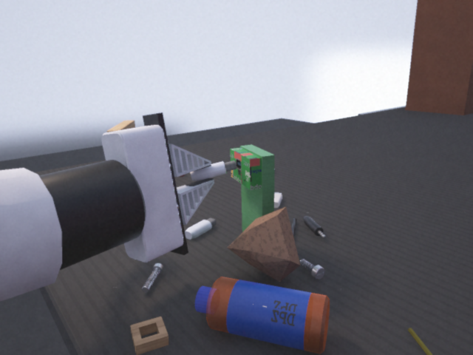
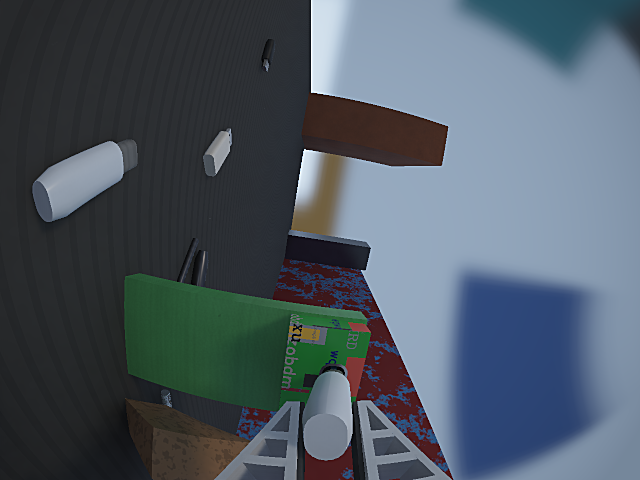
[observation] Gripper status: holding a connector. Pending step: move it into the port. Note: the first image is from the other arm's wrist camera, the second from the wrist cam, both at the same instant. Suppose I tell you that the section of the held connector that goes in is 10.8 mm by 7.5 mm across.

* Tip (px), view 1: (235, 164)
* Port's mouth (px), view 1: (238, 164)
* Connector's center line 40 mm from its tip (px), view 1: (193, 175)
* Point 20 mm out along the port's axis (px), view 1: (218, 166)
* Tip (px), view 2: (333, 383)
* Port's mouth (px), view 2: (332, 379)
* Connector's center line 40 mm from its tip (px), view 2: (326, 432)
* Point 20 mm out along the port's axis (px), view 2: (339, 411)
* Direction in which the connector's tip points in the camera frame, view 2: [0.08, 0.23, 0.97]
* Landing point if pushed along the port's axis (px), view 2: (332, 379)
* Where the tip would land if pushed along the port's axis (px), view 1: (238, 164)

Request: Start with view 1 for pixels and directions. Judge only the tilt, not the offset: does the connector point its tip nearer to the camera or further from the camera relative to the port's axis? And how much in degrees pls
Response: Nearer, 16°

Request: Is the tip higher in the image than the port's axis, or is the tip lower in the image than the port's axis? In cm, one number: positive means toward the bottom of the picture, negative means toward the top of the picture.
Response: 0.01

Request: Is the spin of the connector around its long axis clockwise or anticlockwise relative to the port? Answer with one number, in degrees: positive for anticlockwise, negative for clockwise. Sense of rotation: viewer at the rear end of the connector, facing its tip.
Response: 9

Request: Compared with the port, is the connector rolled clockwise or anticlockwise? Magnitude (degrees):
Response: Anticlockwise, 9°

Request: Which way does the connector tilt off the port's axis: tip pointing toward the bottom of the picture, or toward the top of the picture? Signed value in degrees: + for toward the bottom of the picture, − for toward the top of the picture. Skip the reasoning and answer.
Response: -6

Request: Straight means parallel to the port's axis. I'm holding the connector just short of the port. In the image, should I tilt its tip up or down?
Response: Down

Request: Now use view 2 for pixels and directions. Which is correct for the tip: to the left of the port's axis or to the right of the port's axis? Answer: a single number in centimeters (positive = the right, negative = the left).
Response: -0.01

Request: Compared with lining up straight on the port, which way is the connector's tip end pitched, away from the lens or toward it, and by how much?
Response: Away from the lens, 16°

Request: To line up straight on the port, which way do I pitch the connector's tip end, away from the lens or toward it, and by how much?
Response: Toward the lens, 16°
